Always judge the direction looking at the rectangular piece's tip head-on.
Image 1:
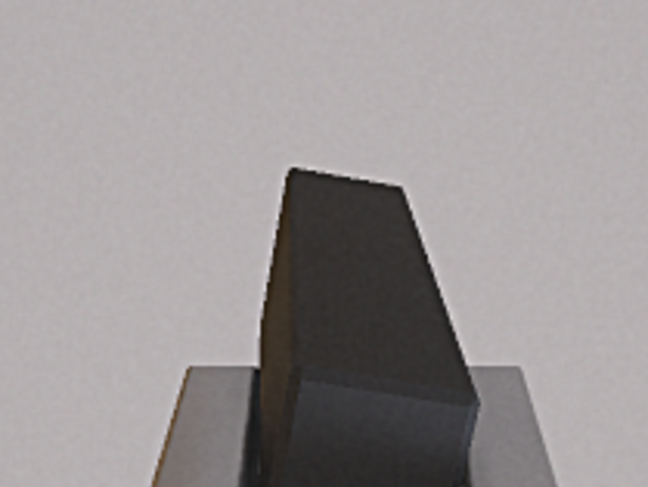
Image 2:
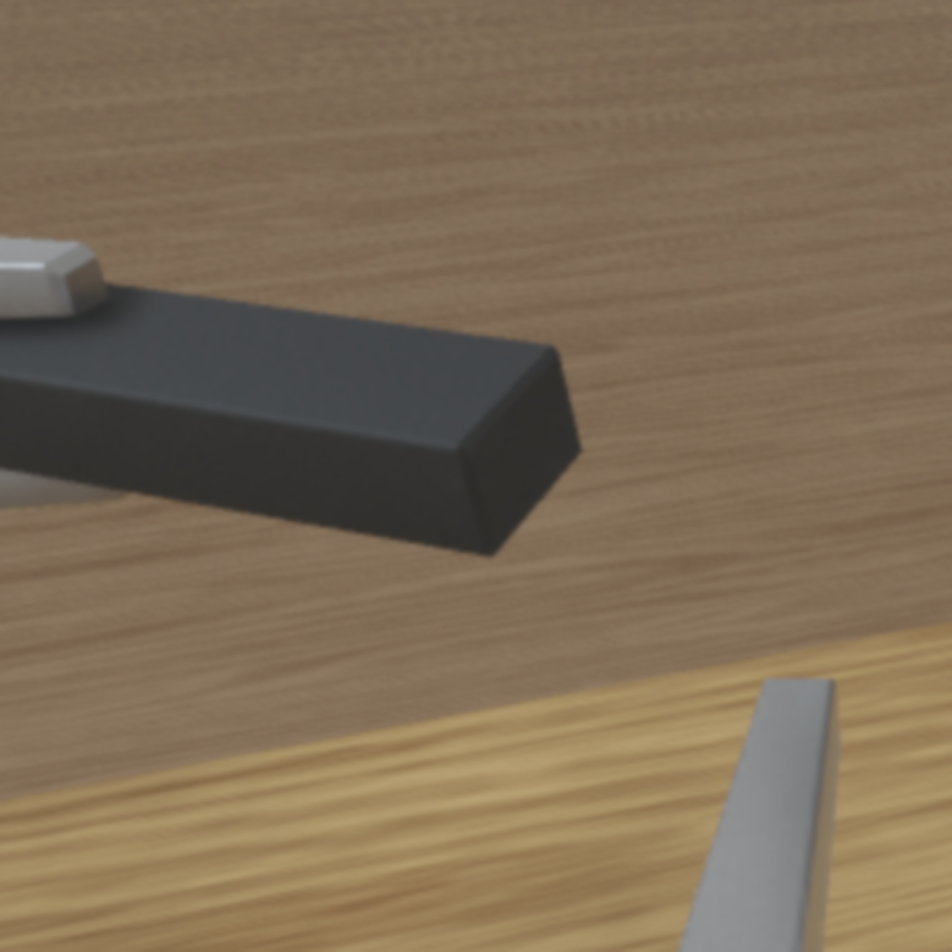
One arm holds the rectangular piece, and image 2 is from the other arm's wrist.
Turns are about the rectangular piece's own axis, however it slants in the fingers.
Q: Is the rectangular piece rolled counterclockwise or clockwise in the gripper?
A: Counterclockwise
